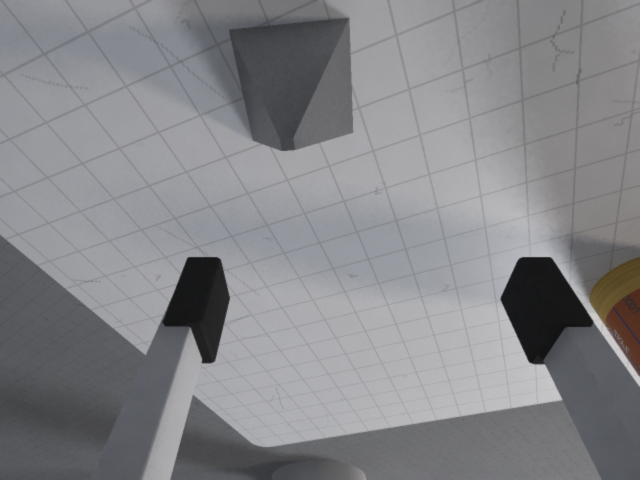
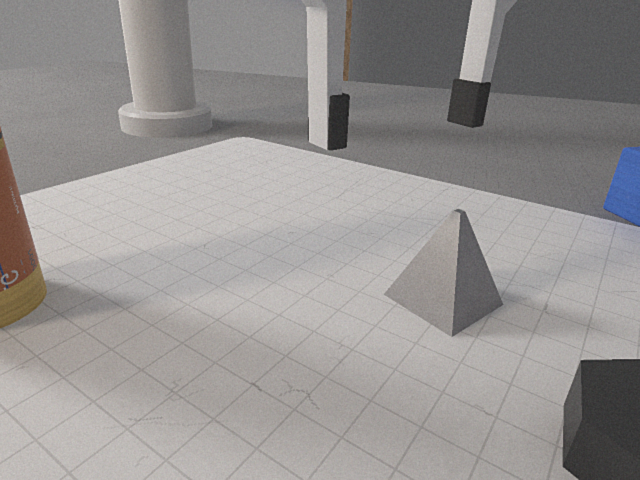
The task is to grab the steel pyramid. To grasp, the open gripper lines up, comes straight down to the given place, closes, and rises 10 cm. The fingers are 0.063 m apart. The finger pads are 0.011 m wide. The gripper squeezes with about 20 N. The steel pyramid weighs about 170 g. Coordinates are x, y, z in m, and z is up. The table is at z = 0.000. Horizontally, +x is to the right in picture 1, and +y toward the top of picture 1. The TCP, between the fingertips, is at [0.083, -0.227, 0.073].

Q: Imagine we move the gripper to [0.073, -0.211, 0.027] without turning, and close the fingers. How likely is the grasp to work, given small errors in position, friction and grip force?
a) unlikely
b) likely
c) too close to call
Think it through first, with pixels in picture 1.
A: Open fingertips: [213, 125] and [433, 125]
Their height above the table: 0.027 m
Way in: clear.
The fingers overlap it by 0.016 m from their tips.
Width at the pads: 0.015 m
Once gripped, the pads press on it about 20° from head-on.
Weight: about 170 g
Center of mass: [294, 98], 0.002 m horizontally from the middle of where it's gripped
The pads can hold that.
Answer: b
